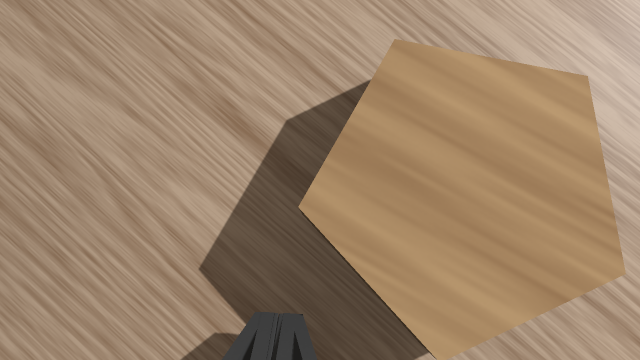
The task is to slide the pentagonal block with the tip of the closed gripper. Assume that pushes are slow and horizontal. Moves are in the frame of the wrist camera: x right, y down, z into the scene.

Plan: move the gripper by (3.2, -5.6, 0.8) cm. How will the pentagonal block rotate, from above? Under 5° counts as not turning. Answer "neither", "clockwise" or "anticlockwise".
clockwise
